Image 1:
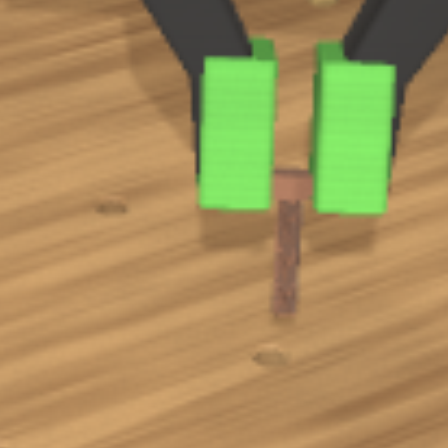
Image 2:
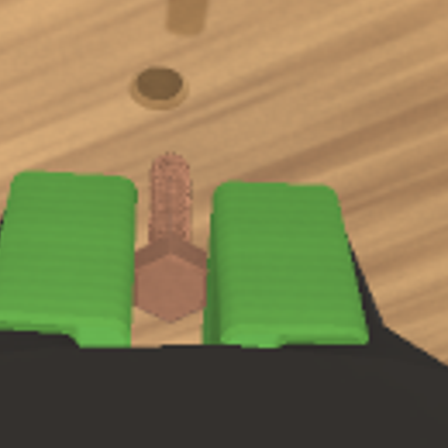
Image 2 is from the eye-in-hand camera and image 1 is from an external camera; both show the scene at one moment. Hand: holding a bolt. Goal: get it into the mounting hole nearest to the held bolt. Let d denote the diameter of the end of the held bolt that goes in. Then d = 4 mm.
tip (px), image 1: (284, 312)
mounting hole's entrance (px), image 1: (270, 355)
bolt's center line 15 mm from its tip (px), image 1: (289, 217)
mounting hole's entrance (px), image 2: (159, 88)
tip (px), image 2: (170, 170)
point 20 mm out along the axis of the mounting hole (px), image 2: (155, 237)
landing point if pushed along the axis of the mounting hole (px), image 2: (171, 102)
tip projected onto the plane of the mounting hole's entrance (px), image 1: (279, 362)

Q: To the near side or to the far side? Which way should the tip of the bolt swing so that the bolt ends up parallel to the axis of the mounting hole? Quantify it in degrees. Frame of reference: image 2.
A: 19 degrees to the near side

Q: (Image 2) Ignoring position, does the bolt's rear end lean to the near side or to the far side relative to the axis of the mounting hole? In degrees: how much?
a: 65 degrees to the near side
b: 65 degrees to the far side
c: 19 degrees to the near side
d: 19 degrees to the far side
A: c

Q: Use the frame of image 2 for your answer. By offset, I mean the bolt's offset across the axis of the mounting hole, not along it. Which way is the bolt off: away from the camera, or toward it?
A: away

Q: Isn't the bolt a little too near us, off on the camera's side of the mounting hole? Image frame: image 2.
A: No

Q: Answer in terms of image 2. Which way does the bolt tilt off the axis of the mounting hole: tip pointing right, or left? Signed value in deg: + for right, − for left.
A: 0

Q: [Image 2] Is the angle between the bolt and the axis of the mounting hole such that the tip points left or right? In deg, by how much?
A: 0 degrees

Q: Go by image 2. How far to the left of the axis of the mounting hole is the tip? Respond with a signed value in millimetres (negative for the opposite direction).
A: -1.3

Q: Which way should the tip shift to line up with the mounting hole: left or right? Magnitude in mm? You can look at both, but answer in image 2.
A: 1.3 mm left
